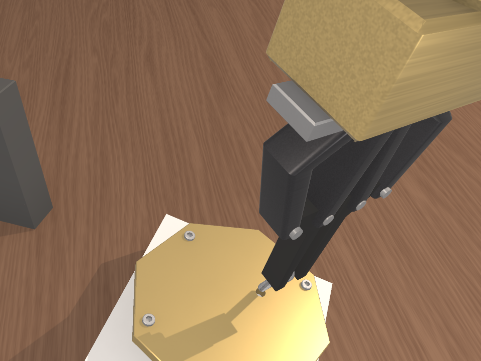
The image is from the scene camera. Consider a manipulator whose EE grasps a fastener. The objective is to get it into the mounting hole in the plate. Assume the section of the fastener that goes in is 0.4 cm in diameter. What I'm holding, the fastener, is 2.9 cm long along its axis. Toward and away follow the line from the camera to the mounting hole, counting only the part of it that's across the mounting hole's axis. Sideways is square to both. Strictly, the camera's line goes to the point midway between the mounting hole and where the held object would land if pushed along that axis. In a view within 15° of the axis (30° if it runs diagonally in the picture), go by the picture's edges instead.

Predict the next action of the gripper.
Tilt the fastener's rear end 12° left and 16° farther from the camera, pivoting on its tip. Move the fastener 0.6 mm right. Then slide it straight in.
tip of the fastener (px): [261, 287]
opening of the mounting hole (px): [260, 292]
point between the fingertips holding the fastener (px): [283, 274]
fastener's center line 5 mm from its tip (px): [265, 285]
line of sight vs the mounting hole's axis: 38°
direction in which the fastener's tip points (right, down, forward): [-0.32, 0.40, 0.86]
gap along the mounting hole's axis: 3.1 mm
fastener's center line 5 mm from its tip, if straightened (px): [265, 281]
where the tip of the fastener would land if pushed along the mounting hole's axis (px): [259, 291]
